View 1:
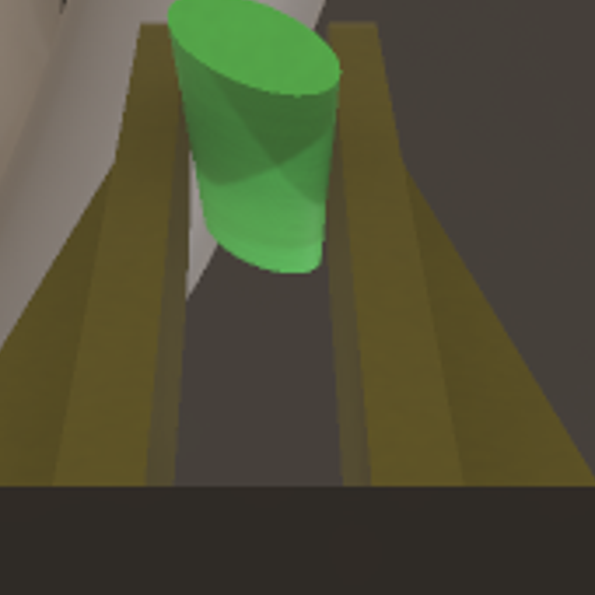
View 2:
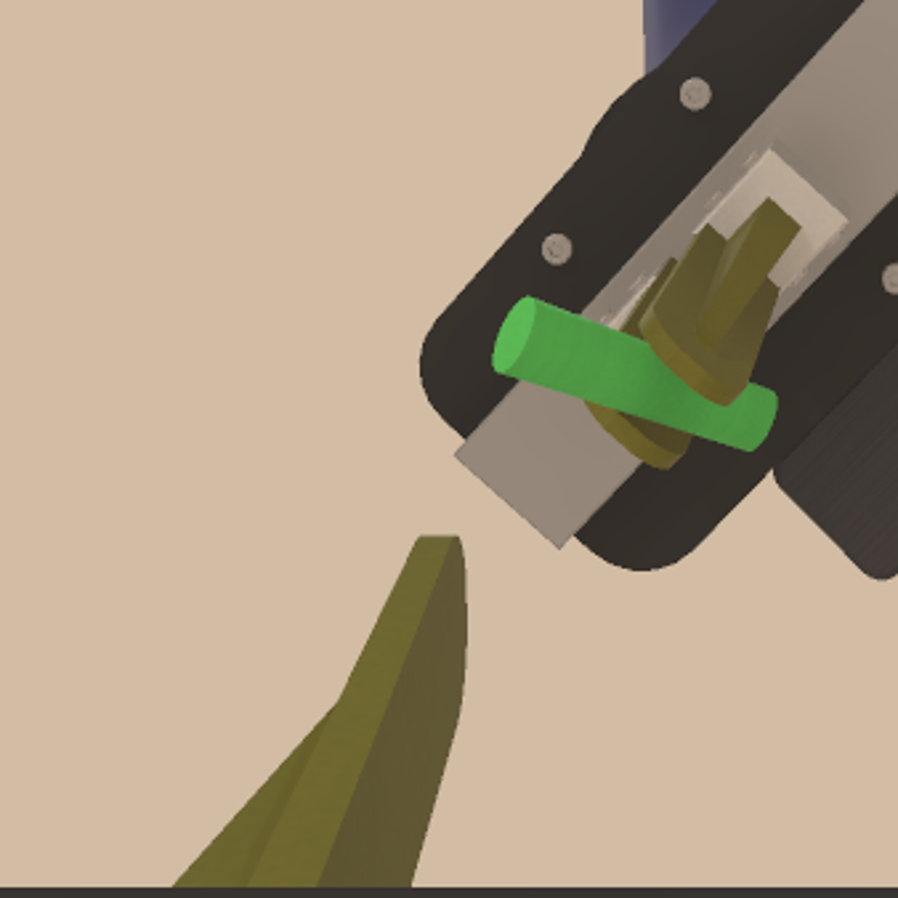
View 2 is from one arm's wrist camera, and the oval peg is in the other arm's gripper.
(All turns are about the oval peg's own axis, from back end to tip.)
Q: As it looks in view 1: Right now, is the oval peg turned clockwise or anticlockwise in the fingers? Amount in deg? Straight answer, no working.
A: clockwise, 23 degrees
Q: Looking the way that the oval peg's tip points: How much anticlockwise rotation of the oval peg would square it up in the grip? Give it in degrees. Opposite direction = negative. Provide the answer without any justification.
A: +23
